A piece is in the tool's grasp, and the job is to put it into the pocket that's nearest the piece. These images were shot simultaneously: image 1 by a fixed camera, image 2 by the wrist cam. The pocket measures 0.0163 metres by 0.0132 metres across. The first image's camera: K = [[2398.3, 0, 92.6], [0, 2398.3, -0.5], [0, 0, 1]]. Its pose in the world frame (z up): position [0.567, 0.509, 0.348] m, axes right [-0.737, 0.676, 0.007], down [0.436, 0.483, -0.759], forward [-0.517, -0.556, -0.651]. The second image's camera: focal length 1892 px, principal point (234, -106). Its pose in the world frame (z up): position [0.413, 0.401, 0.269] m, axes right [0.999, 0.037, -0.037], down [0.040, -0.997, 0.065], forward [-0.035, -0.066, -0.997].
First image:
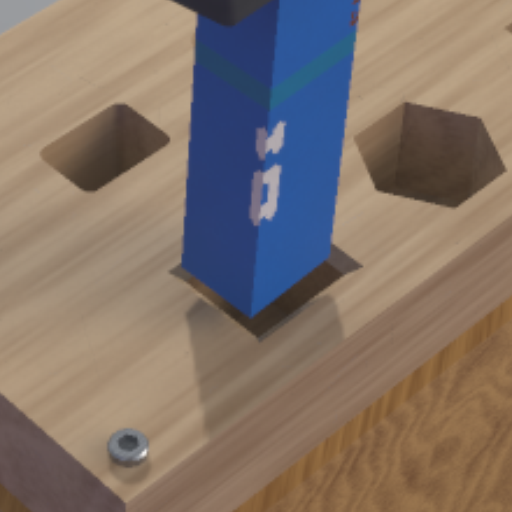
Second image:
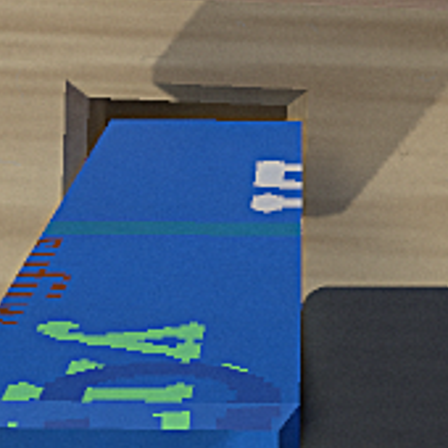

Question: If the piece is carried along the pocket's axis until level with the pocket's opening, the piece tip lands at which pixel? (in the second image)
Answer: (208, 188)

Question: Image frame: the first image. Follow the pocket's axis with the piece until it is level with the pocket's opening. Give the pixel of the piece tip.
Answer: (254, 276)

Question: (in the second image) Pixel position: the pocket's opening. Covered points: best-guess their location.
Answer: (183, 185)

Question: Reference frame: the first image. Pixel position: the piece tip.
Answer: (255, 266)

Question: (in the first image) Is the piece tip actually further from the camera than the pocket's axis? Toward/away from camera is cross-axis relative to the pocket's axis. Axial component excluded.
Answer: no

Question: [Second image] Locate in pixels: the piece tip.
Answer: (206, 193)

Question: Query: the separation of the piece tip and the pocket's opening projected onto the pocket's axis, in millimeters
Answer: 1.9 mm

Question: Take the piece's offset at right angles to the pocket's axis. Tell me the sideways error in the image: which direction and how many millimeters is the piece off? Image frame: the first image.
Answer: Left, 1.4 mm

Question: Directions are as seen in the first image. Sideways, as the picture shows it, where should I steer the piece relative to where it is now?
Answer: Further right

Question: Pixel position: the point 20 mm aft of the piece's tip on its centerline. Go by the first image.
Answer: (265, 157)

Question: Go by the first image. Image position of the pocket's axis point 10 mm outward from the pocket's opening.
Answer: (270, 215)

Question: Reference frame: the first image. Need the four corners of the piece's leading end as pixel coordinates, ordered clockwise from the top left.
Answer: (190, 271), (260, 219), (319, 261), (249, 315)

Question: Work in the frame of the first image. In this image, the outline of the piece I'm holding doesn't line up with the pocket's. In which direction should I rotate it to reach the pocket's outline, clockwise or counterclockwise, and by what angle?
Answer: Clockwise, 2.2°.

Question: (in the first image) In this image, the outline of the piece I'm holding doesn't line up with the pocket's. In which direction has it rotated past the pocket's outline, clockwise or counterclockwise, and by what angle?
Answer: Counterclockwise, 2.2°.

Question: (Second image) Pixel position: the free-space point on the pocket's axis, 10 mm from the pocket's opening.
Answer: (174, 214)

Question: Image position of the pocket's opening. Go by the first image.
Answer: (265, 269)

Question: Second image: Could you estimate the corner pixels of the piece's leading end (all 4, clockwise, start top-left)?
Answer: (122, 128), (290, 129), (290, 258), (123, 256)

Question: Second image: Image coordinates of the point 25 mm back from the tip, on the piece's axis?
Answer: (187, 270)

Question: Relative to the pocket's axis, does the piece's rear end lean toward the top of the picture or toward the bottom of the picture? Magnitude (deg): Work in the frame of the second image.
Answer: up, 0.9°
